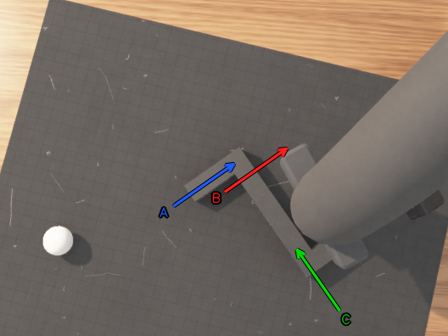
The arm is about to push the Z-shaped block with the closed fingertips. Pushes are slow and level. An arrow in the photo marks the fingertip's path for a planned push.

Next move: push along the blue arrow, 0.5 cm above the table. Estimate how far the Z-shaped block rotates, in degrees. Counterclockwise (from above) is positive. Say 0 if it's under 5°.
-26

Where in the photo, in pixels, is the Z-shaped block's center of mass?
(272, 211)

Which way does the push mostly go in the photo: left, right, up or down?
right

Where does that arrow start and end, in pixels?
From (174, 205) to (233, 164)
